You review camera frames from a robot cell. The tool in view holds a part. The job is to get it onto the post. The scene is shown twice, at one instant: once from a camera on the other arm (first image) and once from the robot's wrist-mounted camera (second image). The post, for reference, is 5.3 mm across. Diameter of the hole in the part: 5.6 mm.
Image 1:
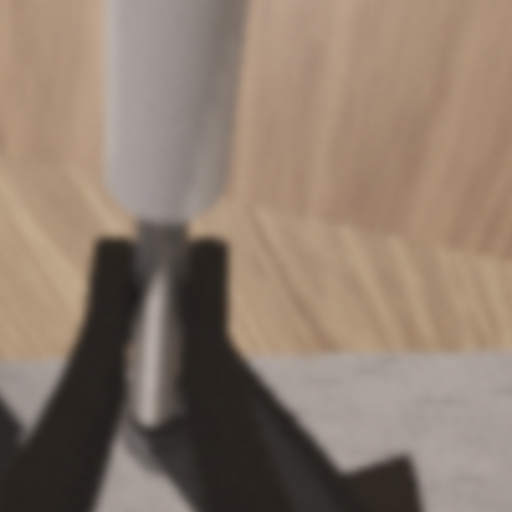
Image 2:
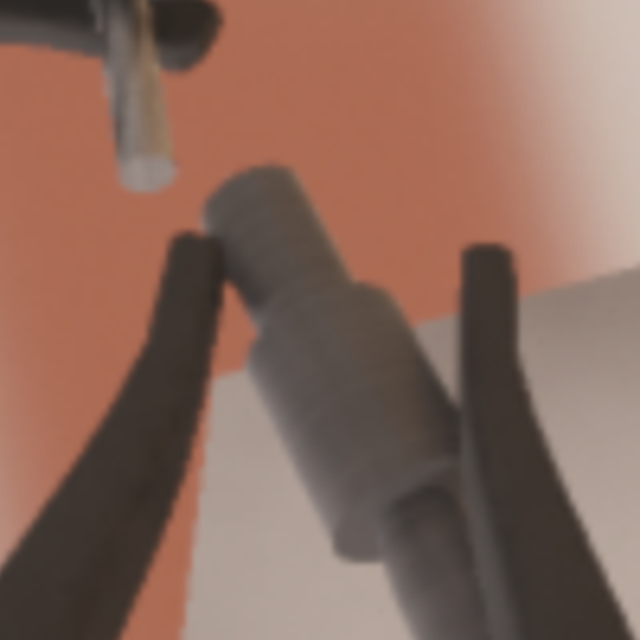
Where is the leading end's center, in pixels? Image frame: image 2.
x=249, y=200
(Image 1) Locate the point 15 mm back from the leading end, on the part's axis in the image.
x=178, y=397
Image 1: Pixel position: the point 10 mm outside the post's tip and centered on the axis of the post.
x=150, y=439
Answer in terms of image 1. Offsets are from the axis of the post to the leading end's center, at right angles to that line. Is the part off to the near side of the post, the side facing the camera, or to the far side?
far
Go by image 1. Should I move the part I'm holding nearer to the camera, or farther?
I should move it nearer.
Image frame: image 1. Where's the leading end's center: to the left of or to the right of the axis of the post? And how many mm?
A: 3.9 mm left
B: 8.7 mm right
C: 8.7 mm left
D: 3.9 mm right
D
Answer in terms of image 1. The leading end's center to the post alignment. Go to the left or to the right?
Left
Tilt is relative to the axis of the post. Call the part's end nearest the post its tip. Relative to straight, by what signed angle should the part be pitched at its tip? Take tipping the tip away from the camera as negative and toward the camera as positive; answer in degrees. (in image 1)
-14°
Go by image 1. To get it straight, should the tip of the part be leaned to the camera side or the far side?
Lean it 14° to the far side.
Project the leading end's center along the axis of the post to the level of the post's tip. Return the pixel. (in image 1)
x=190, y=339
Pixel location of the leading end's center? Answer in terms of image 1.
x=187, y=371
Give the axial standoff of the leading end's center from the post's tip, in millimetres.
8.7
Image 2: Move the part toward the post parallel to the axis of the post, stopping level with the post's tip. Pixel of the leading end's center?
x=235, y=126
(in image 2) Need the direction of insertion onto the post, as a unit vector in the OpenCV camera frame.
[-0.20, -0.81, 0.56]
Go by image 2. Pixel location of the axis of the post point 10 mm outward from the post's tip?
x=160, y=258
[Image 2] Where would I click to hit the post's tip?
x=147, y=173
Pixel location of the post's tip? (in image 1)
x=152, y=404
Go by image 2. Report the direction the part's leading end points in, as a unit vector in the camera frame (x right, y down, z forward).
[-0.43, -0.75, 0.50]
